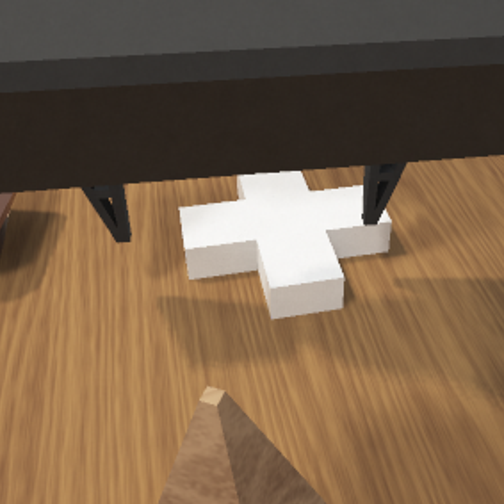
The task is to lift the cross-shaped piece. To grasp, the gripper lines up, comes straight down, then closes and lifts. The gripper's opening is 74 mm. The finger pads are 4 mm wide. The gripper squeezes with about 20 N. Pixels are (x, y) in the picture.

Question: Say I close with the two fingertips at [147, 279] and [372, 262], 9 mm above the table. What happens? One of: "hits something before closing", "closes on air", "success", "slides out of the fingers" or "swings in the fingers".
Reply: success
